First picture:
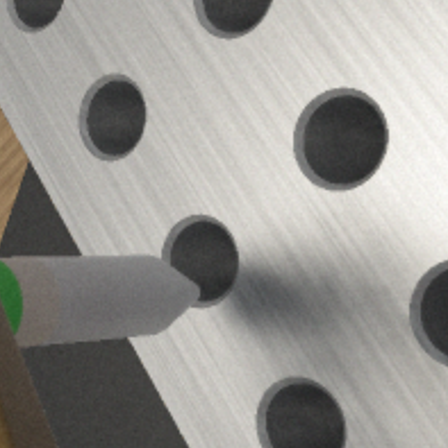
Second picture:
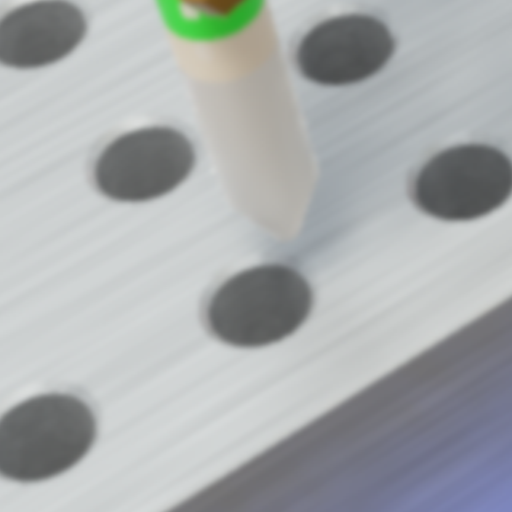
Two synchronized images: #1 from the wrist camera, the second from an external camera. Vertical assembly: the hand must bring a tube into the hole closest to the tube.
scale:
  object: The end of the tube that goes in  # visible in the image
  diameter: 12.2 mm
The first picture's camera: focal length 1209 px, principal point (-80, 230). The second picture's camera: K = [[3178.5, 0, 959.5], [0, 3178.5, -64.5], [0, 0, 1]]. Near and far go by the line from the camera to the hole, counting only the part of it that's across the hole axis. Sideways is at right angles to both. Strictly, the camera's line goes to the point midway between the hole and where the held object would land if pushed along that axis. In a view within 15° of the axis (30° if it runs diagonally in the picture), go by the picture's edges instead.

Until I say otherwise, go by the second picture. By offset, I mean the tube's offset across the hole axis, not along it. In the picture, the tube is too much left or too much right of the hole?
Too much right
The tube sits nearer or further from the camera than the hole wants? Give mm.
Further, 3 mm.
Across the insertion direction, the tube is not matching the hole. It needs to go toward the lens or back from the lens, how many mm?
Toward the lens, 3 mm.
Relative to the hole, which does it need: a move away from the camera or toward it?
toward
